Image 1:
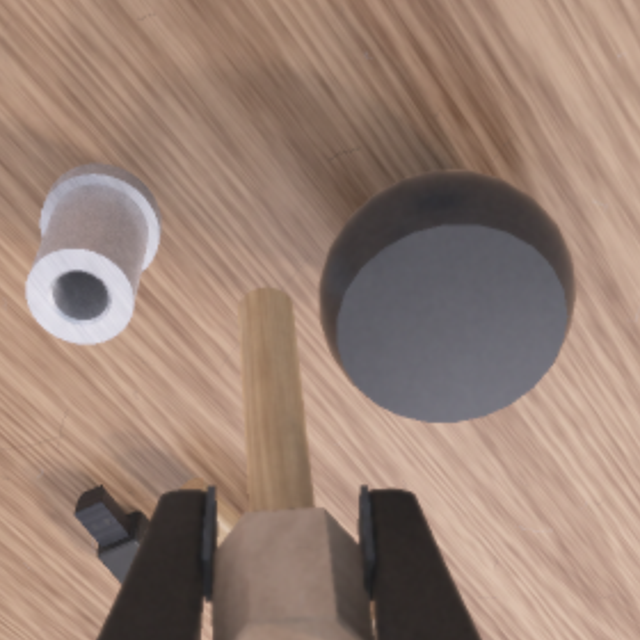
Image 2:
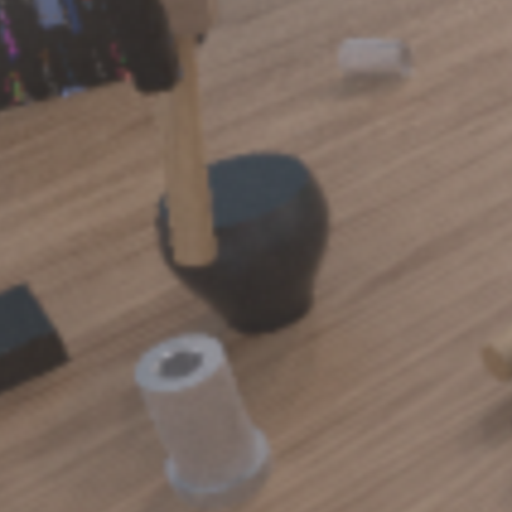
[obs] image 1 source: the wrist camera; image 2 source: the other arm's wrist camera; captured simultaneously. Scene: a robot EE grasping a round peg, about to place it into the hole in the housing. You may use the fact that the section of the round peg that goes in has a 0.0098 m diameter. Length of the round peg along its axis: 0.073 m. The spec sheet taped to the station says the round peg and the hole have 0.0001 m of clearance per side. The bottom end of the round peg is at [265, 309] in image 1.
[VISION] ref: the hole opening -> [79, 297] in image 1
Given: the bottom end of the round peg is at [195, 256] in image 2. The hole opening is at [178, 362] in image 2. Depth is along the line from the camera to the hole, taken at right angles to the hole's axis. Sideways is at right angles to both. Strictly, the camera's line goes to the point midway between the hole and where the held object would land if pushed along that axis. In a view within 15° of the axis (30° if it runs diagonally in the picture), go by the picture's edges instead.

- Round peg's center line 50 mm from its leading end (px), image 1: [284, 529]
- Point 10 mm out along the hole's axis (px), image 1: [71, 327]
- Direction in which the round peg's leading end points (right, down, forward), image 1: [-0.06, -0.77, 0.64]
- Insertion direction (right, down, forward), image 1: [0.02, -0.66, 0.75]
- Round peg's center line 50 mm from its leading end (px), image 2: [173, 45]
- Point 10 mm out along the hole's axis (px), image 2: [163, 323]
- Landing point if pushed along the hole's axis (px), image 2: [202, 277]
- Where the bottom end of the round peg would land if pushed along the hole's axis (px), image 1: [266, 293]
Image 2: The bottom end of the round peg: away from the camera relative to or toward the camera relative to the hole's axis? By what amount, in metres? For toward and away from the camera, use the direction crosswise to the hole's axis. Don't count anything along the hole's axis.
Away, 0.032 m
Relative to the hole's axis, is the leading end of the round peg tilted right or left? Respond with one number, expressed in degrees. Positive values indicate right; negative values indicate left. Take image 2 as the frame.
-10
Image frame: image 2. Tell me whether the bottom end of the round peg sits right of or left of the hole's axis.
Right
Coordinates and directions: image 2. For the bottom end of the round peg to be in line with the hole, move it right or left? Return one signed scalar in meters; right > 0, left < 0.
-0.011
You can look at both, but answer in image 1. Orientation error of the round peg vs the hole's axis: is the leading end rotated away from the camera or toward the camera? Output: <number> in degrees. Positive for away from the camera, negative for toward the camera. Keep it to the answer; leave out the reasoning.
-8
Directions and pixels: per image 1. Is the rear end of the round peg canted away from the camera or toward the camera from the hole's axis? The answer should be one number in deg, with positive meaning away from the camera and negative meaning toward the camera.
8
